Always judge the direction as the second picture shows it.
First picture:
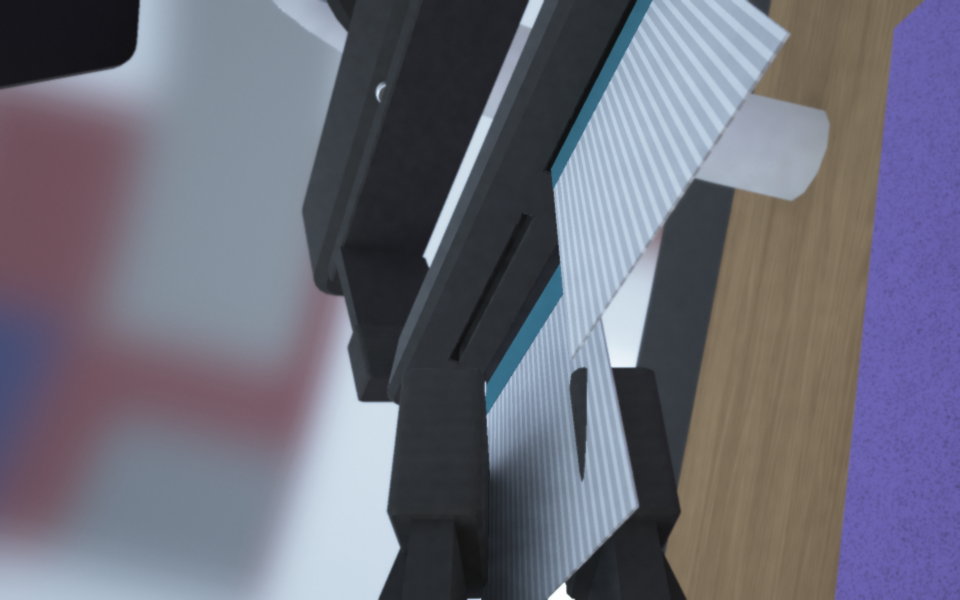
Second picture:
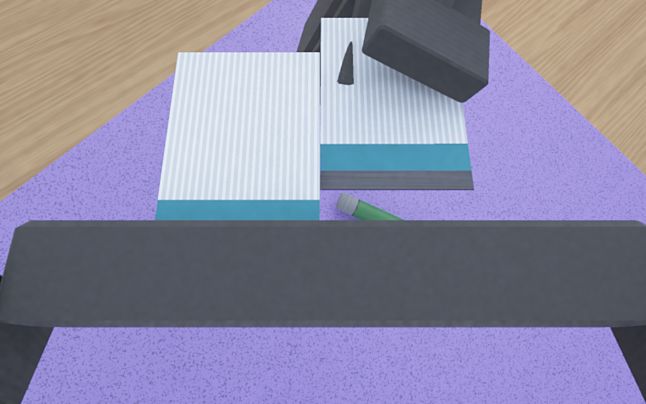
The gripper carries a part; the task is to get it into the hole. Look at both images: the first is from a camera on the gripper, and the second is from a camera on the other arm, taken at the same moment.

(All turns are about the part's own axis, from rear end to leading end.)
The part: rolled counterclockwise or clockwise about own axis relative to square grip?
counterclockwise
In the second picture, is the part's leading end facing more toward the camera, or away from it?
toward
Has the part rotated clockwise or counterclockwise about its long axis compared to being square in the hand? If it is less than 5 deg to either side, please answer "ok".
counterclockwise
